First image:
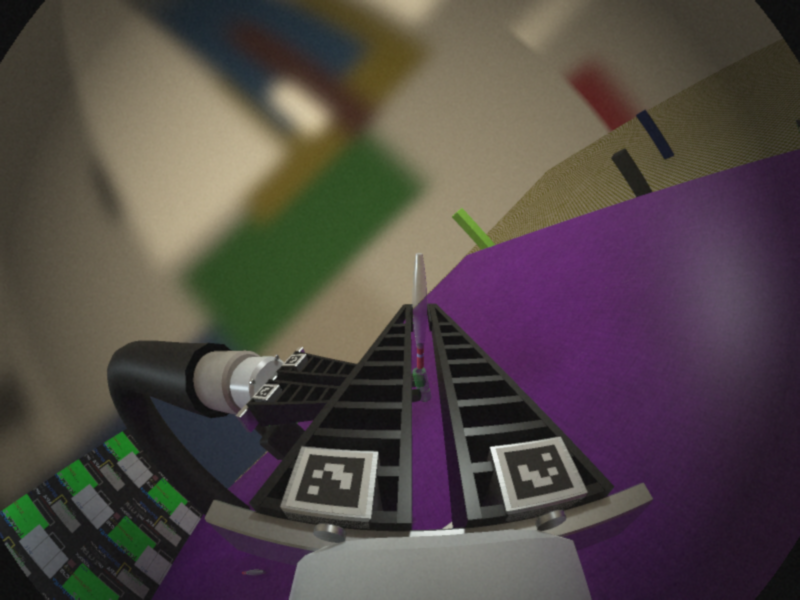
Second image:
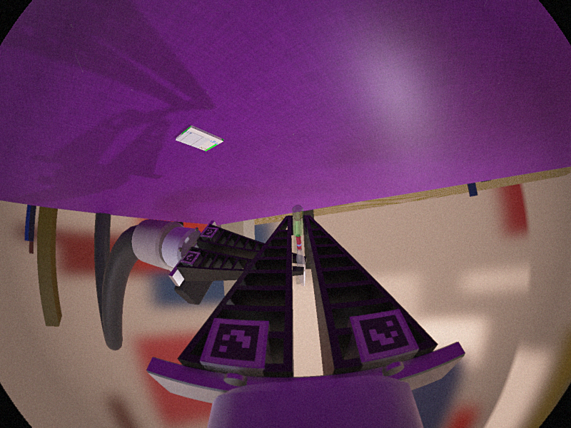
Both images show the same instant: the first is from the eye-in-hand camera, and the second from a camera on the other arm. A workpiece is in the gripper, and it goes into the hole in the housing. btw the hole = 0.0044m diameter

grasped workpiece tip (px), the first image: (420, 367)
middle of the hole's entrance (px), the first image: (418, 370)
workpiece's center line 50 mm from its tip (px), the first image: (419, 285)
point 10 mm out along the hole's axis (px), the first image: (415, 356)
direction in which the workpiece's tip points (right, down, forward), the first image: [0.04, 0.93, 0.36]
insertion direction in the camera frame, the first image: [0.22, 0.90, 0.37]
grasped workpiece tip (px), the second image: (298, 235)
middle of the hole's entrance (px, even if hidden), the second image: (298, 234)
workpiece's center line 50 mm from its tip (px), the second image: (302, 274)
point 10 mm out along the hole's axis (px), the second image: (298, 244)
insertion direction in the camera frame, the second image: [-0.04, -0.91, -0.41]
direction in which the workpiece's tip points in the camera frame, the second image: [-0.11, -0.82, -0.56]
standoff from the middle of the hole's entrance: 2.2 mm
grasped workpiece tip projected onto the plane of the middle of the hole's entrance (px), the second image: (298, 233)
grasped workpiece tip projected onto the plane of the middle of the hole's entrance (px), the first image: (421, 370)
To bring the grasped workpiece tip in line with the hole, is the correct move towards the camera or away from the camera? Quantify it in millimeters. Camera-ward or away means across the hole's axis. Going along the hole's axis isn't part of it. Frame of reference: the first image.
away, 0.4 mm
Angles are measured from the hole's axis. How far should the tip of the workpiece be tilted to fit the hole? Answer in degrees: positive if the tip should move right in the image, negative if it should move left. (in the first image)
+11°
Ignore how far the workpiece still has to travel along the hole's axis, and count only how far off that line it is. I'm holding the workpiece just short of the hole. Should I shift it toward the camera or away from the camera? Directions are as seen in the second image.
I should shift it toward the camera.
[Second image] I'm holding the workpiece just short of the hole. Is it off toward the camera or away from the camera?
It's off away from the camera.
